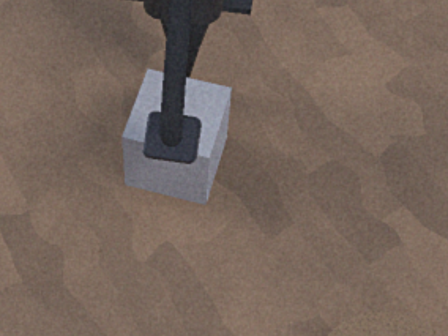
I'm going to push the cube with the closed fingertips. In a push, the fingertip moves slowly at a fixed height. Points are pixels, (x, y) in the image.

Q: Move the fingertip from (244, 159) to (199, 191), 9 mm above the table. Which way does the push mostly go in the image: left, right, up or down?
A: left

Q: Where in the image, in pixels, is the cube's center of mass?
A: (177, 137)

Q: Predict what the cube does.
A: It slides, and turns clockwise by about 25° (seen from above).
